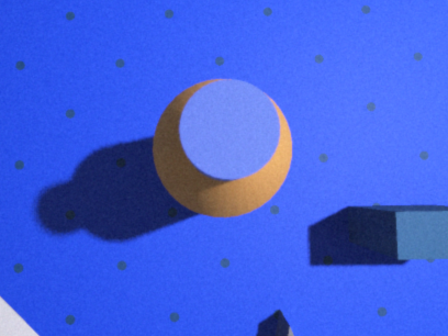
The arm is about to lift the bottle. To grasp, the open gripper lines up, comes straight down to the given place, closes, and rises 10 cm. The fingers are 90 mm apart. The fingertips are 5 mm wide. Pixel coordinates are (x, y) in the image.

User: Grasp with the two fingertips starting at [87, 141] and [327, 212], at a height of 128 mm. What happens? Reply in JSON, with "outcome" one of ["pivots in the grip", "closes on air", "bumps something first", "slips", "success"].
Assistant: {"outcome": "slips"}
